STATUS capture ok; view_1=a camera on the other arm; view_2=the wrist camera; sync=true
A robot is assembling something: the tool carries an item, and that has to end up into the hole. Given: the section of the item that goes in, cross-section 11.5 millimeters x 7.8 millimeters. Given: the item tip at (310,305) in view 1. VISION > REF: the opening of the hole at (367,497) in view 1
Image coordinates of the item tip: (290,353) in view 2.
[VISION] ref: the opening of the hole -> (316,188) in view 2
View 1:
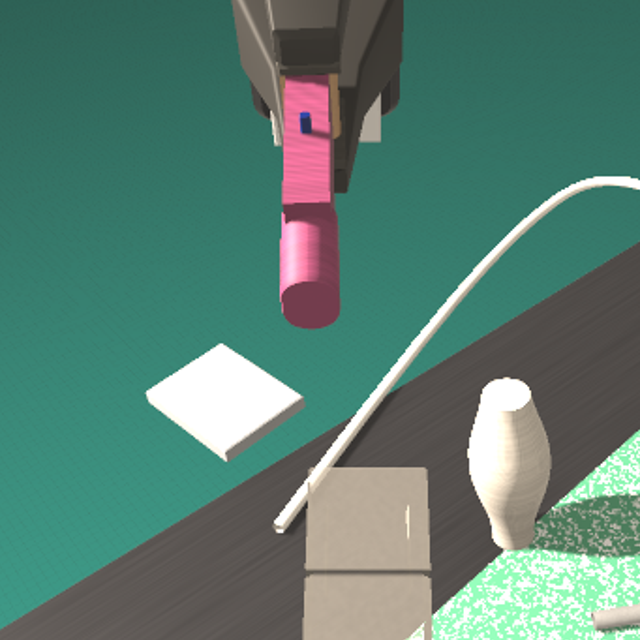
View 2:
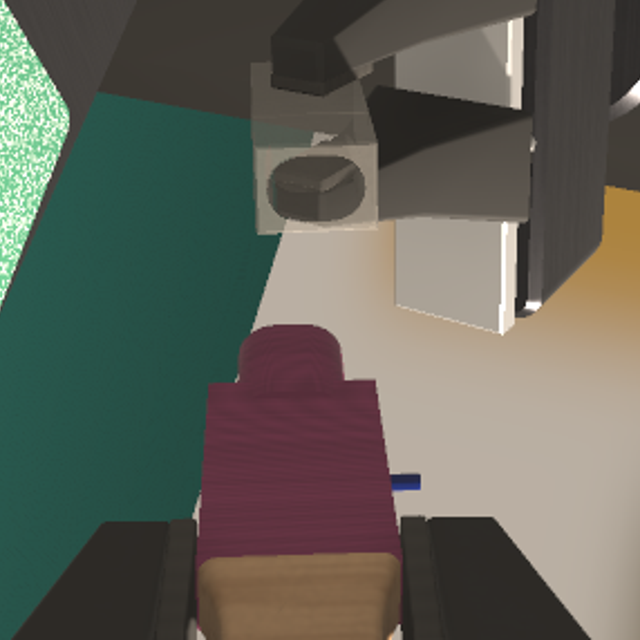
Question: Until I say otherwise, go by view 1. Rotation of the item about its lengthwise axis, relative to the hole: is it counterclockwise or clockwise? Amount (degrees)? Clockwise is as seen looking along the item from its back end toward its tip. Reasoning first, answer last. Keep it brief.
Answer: Across its tip, its midline runs from (282,306) to (338,304)
Matched to the hole, that would run from (282,306) to (338,305)
So it's rolled about 1° clockwise
=> clockwise, 1 degree

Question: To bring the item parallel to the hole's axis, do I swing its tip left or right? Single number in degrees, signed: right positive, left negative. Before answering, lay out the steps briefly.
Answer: Tip at (310,305)
30 mm back along its center line: (310,141)
If it were straight, that would be at (316,138)
The difference has a component of 6.1 px left
At about 6.76 px/mm, that's 6.1 / 6.76 = 0.9 mm
Its back end leans asin(0.9 / 30) = 2° that way, so its tip points right
=> -2

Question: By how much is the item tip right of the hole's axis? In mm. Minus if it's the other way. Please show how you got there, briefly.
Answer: Tip at (310,305), hole at (367,497)
Gap along the axis ≈ 29.5 mm
Pushed straight in, it lands at (302,514)
Its miss has a component of 64.7 px left
Scale that way ≈ 8.72 px/mm
Offset = 64.7 / 8.72 = 7.4 mm
=> -7.4

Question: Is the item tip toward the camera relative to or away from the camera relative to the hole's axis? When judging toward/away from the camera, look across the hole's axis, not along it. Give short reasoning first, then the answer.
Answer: View 1: tip at (310,305), hole at (367,497)
View 2: tip at (290,353), hole at (316,188)
Let g be the gap along the axis, d the offset away from view 1's camera, and s the offset to the right in view 1
s ≈ -7.4 mm
In view 1 it looks 25.0 mm out along the axis: 0.91 g - 0.41 d - 0.01 s = 25.0
In view 2 it looks -5.5 mm across the axis (right is positive): -1.0 d + 0.08 s = -5.5
Solving: g = 29.6 mm, d = 4.9 mm
=> away

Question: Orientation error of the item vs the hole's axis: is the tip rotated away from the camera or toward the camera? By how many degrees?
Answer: toward, 1 degree
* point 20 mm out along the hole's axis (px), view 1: (367,347)
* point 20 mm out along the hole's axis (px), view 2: (325,253)
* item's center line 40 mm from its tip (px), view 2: (300,611)
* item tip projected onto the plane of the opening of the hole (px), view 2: (282,243)
